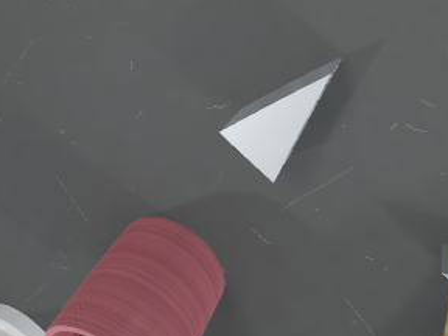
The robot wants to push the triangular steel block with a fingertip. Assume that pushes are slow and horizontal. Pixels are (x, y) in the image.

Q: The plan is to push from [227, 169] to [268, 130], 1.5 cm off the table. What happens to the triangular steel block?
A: It slides along with almost no turn.
